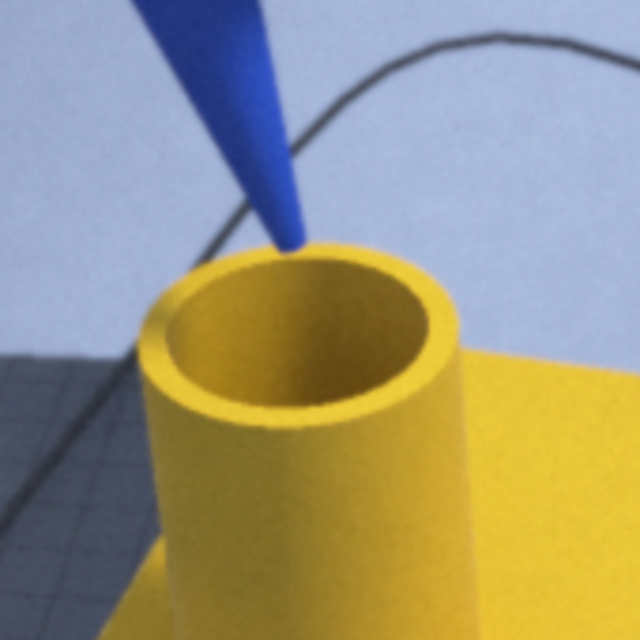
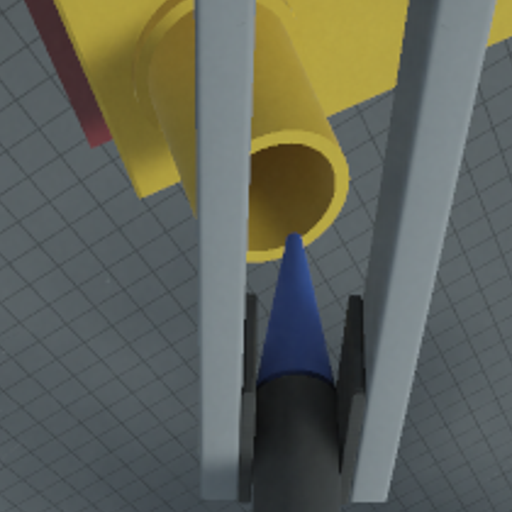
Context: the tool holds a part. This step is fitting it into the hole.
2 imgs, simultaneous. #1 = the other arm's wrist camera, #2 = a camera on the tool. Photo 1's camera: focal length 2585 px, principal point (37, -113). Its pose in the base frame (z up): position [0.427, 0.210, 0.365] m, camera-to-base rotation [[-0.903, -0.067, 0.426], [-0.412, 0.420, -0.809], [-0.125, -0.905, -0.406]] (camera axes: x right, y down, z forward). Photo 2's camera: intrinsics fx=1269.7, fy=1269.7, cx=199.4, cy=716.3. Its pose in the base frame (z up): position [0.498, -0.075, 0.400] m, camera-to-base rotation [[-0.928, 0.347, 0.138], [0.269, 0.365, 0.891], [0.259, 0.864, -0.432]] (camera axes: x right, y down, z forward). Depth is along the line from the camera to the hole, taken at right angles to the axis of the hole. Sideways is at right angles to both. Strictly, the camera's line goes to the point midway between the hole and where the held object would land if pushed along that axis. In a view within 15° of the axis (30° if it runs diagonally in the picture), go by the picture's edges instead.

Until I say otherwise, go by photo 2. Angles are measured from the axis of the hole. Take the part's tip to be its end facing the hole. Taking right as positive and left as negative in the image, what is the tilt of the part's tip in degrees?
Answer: 16°

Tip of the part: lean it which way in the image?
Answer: Left

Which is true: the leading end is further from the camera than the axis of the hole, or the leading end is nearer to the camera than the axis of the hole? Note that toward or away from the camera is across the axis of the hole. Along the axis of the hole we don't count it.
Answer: Further

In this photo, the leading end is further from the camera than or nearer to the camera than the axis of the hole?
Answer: Further
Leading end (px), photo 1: (292, 246)
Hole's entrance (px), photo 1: (296, 329)
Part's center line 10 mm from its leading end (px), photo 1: (245, 120)
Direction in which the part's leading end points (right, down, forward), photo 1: [0.35, 0.91, 0.23]
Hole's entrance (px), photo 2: (273, 199)
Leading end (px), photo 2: (294, 238)
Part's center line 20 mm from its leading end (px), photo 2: (294, 348)
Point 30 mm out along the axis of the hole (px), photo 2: (336, 352)
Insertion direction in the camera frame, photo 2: [-0.26, -0.86, 0.43]
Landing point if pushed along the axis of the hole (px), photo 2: (278, 202)
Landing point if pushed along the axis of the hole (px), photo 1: (301, 337)
